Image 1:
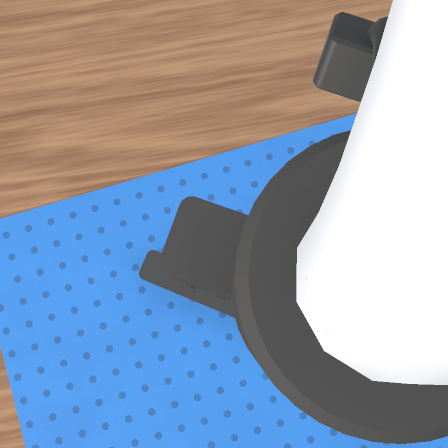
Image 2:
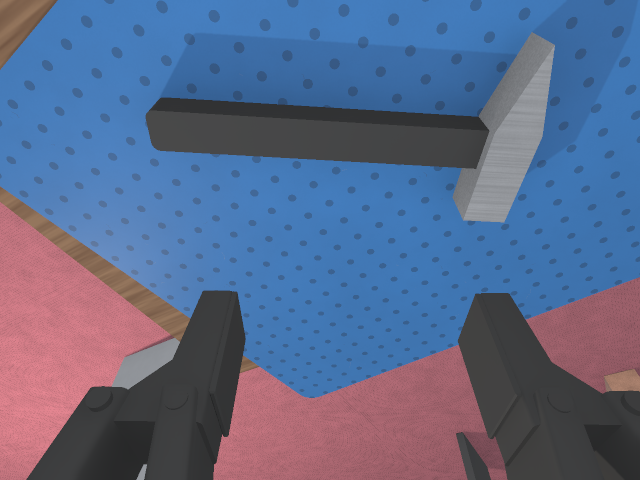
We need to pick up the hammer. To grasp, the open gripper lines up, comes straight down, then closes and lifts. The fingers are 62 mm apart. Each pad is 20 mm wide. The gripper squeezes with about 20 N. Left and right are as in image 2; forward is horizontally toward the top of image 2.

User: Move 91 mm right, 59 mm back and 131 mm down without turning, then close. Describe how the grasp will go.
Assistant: It's held firmly, and lifts cleanly.

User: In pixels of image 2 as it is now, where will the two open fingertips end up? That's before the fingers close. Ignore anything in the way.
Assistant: (431, 213) and (529, 214)

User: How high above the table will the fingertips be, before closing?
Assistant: 17 mm

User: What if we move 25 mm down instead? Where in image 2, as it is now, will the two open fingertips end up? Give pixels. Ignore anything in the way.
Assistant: (254, 255) and (443, 256)

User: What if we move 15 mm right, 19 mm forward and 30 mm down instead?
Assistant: (299, 200) and (502, 202)

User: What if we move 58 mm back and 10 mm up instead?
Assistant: (258, 445) and (435, 447)

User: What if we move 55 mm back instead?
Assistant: (260, 413) and (430, 414)

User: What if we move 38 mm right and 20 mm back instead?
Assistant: (372, 359) and (572, 361)

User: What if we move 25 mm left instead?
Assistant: (151, 315) and (375, 317)

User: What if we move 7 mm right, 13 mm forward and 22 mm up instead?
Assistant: (253, 358) and (543, 360)

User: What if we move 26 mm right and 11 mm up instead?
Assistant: (338, 350) and (580, 352)
